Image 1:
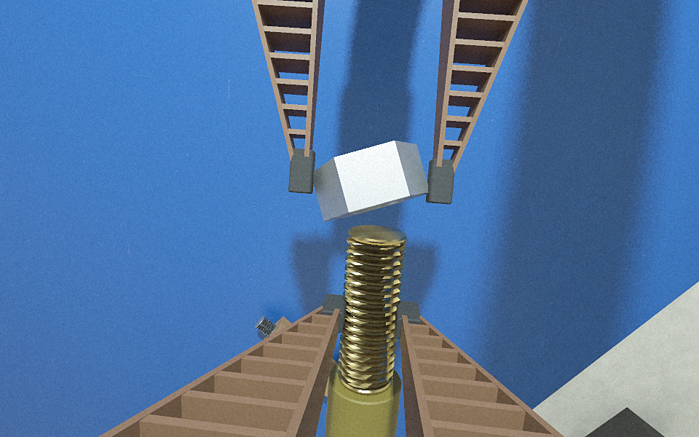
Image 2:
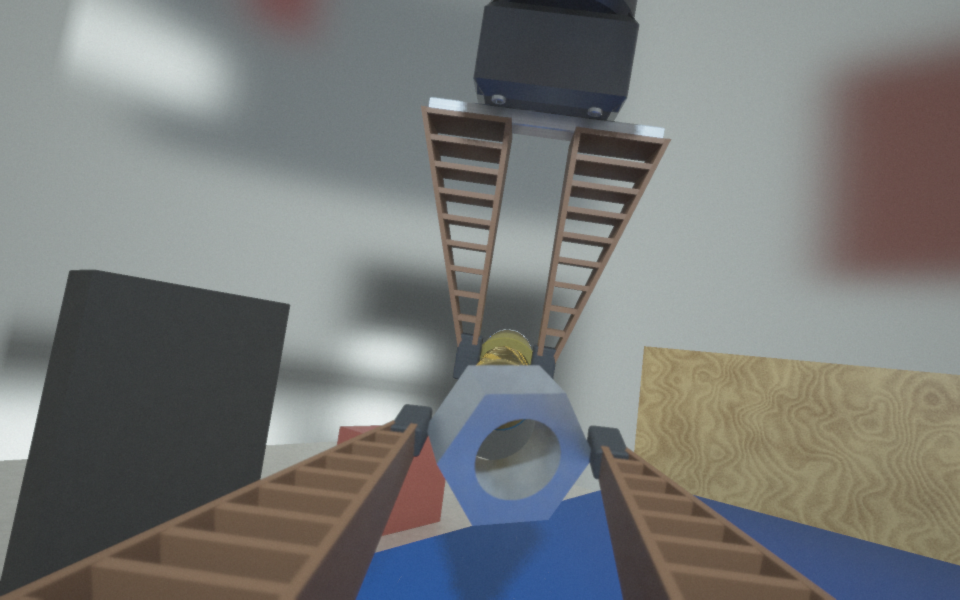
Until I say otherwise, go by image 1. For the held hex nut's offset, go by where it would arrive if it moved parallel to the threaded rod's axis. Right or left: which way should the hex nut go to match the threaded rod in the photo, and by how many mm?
Right, 1 mm
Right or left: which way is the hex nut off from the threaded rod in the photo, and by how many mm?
Left, 1 mm
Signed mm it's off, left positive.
1 mm
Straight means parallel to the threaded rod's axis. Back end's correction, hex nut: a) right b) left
a
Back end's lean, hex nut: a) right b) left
b
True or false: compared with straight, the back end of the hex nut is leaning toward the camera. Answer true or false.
false
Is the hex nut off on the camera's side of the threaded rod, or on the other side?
the other side
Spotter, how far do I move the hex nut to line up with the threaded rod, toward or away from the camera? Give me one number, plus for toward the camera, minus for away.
+7 mm
